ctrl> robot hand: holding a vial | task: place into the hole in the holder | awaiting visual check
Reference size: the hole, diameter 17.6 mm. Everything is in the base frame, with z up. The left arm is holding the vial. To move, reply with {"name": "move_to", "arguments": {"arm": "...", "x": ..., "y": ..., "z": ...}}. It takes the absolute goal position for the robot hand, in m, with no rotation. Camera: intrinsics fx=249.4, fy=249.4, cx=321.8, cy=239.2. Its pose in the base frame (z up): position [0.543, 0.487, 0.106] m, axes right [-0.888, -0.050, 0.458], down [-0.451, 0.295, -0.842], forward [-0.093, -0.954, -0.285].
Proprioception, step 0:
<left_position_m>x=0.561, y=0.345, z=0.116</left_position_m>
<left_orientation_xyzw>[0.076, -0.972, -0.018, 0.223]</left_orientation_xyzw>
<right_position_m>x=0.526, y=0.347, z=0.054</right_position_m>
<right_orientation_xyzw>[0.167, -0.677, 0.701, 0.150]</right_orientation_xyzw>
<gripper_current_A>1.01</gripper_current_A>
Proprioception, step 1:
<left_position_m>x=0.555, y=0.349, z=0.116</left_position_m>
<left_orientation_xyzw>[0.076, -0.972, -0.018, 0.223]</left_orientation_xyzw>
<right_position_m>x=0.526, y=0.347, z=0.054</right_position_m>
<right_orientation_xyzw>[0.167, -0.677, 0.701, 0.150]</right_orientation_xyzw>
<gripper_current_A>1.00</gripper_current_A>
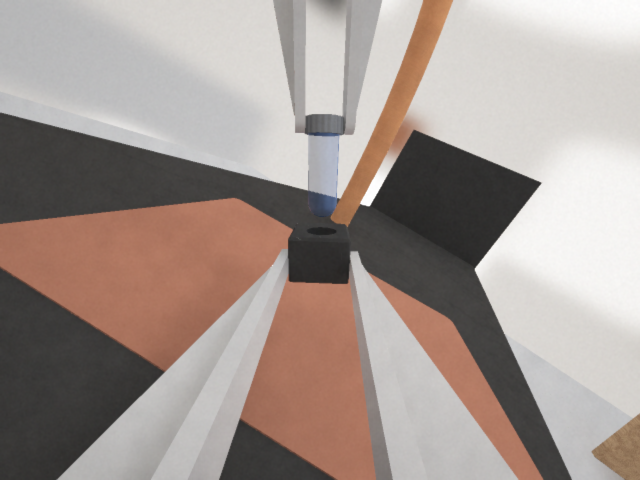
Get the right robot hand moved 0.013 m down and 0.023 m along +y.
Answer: {"name": "move_to", "arguments": {"arm": "right", "x": 0.526, "y": 0.370, "z": 0.041}}
